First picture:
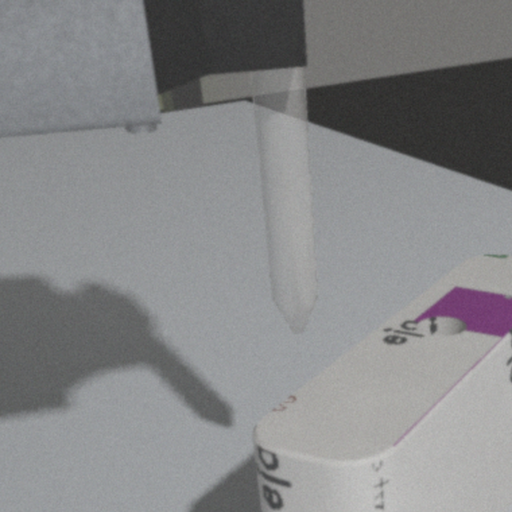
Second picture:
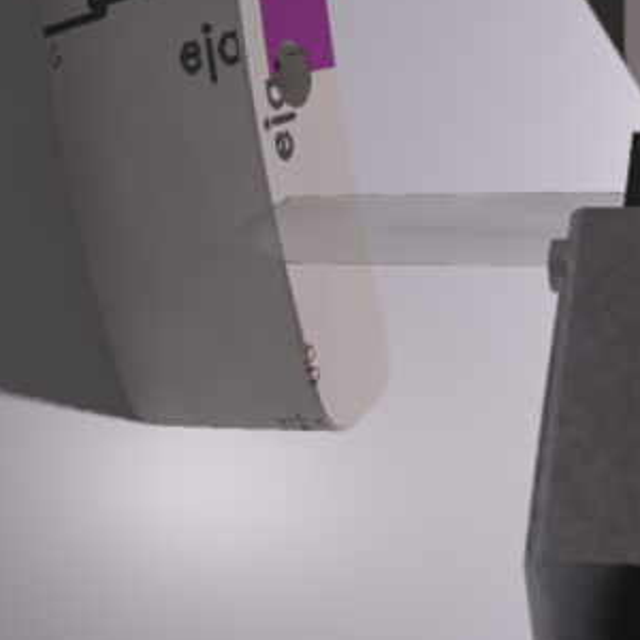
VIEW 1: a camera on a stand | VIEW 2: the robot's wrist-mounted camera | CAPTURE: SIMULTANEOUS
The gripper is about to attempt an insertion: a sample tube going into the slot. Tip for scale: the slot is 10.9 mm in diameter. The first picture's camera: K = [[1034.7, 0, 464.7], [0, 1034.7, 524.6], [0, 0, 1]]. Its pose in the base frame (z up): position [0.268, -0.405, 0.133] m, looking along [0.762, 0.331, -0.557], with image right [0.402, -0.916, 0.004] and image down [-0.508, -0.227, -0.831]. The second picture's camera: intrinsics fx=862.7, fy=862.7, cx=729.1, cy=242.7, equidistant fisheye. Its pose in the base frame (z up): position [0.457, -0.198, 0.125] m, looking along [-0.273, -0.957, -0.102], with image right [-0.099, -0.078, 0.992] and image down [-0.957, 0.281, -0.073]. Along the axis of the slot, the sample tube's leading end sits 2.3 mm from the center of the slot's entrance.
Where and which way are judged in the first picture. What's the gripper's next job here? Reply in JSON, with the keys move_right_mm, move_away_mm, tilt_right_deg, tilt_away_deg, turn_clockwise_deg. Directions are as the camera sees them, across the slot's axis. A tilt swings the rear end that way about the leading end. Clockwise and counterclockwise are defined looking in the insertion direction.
{"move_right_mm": 29.9, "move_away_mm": 5.6, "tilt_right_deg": -1, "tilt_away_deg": 7, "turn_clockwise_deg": 0}
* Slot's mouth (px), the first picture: [441, 326]
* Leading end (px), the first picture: [297, 331]
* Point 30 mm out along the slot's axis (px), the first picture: [440, 183]
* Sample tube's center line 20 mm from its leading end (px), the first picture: [290, 239]
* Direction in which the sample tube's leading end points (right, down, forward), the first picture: [-0.04, 0.76, 0.65]
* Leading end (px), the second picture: [243, 230]
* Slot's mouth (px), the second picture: [293, 74]
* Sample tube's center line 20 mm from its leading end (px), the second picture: [369, 229]
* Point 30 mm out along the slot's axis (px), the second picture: [460, 45]
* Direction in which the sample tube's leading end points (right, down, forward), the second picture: [-1.00, 0.00, 0.00]
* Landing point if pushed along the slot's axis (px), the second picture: [231, 231]
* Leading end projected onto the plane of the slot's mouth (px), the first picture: [298, 341]
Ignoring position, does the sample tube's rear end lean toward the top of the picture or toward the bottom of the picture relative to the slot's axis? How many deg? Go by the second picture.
5° down
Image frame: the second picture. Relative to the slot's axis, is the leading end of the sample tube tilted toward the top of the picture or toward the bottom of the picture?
Up
